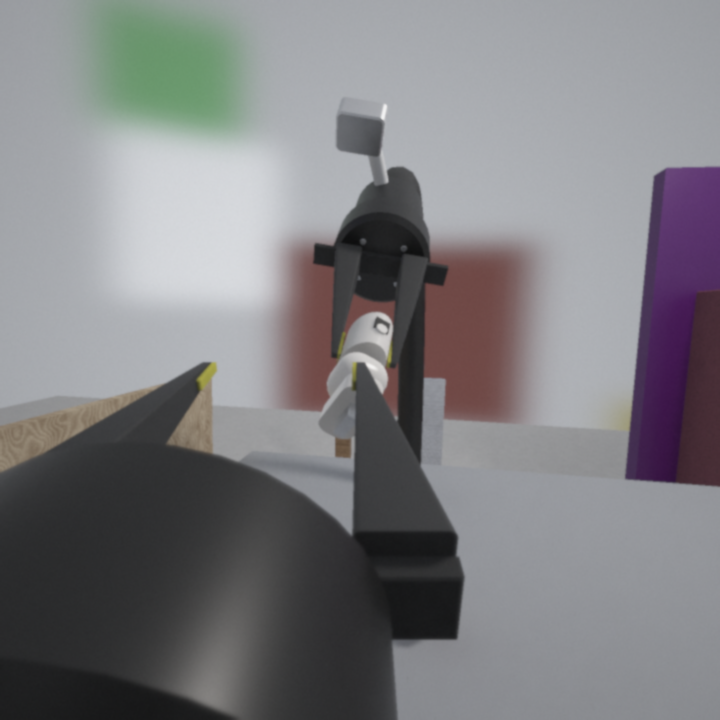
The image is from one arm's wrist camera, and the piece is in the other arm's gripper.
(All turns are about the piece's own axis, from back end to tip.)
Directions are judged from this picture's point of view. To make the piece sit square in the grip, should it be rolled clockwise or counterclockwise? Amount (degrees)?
21.0 deg counterclockwise
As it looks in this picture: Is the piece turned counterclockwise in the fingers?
no
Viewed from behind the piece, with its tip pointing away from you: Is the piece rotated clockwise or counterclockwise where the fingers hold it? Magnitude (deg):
21.0 deg counterclockwise
